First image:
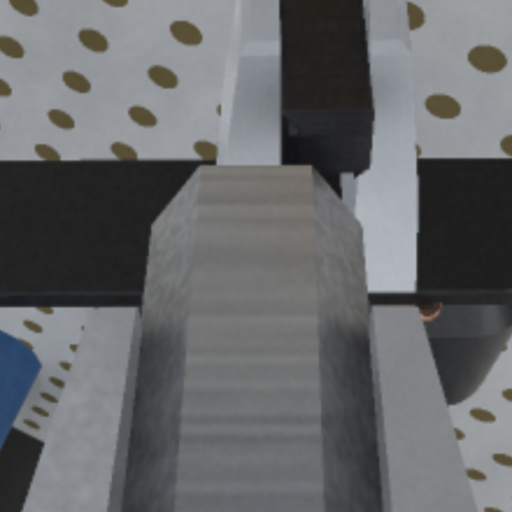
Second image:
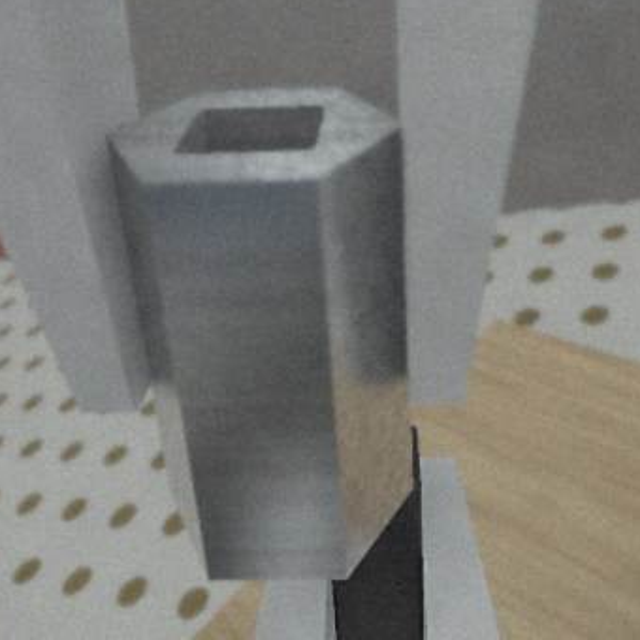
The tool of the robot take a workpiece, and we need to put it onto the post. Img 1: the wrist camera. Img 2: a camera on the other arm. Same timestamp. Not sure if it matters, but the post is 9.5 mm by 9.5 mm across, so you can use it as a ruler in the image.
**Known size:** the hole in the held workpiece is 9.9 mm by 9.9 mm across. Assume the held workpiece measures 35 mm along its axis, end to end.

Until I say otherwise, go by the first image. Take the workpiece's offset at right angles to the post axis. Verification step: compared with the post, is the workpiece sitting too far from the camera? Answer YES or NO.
YES
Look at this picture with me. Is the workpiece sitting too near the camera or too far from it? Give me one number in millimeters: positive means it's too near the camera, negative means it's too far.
-8 mm
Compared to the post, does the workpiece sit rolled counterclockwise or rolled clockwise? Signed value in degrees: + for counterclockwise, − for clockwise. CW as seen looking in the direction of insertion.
-1
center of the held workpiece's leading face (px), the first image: [257, 222]
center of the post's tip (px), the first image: [327, 154]
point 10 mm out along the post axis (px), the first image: [331, 236]
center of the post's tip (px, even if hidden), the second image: [372, 443]
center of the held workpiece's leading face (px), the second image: [291, 492]
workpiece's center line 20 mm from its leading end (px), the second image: [271, 304]
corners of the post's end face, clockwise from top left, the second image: [335, 419], [409, 417], [412, 470], [331, 472]
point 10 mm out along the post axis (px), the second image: [368, 362]
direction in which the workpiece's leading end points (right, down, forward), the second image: [0.03, 0.91, 0.41]
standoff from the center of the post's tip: 2 mm
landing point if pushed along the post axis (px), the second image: [292, 509]
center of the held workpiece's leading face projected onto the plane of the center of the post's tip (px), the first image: [257, 207]
